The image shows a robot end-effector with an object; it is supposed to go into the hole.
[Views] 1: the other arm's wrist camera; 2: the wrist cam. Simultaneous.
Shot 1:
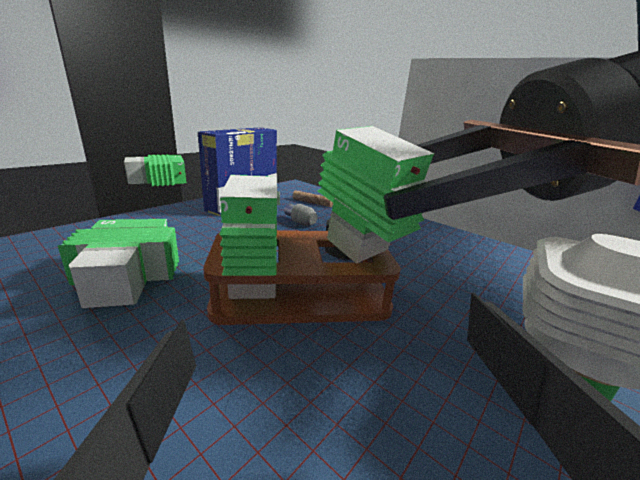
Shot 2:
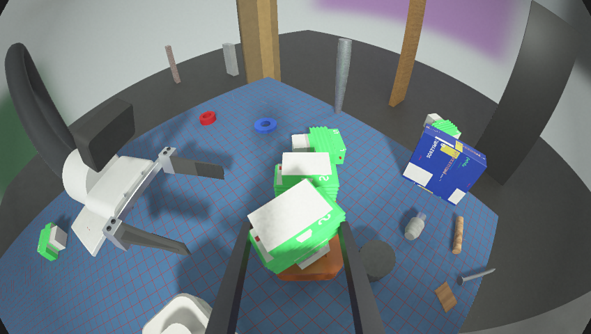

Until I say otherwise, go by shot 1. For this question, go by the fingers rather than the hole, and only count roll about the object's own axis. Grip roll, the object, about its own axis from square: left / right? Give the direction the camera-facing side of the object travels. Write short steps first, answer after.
Across its lower end, its midline runs from [343, 234] to [371, 256]
Square in the fingers, that would run from [353, 232] to [361, 258]
So it's rolled about 32° right
Final answer: Right
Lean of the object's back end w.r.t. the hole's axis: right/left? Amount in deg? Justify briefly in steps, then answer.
Lower end at [357, 244]
50 mm back along its center line: [376, 168]
If it were straight, that would be at [368, 162]
The difference has a component of 8.5 px right
At about 1.89 px/mm, that's 8.5 / 1.89 = 4.5 mm
Its back end leans asin(4.5 / 50) = 5° that way, so its lower end points left
Final answer: 5° right
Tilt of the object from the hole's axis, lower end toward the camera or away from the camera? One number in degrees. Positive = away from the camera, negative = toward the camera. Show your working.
If it were straight, the object would be seen about 65° from end-on
It's seen about 55° from end-on
Its back end leans 65 - 55 = 10° toward the camera, so its lower end points away from the camera
Final answer: +10
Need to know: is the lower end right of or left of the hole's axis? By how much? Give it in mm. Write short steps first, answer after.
Lower end at [357, 244], hole at [343, 250]
Gap along the axis ≈ 3.9 mm
Pushed straight in, it lands at [356, 250]
Its miss has a component of 12.6 px right
Scale that way ≈ 1.63 px/mm
Offset = 12.6 / 1.63 = 7.7 mm
Final answer: 7.7 mm right
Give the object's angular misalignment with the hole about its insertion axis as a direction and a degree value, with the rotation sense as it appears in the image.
anticlockwise 32 deg
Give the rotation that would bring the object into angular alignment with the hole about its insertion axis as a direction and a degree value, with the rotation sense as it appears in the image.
clockwise 32 deg
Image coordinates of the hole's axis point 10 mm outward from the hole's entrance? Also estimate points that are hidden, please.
[345, 235]
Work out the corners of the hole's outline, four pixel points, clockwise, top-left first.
[316, 239], [361, 240], [373, 261], [323, 261]
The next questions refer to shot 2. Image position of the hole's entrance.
[307, 241]
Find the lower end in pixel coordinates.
[307, 248]
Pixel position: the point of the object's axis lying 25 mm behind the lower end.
[301, 237]
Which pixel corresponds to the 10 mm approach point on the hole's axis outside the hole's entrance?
[307, 236]
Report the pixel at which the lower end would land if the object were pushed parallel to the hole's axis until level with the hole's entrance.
[307, 249]
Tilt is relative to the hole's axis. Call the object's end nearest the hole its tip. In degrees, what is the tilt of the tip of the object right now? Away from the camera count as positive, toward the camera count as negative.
+4°
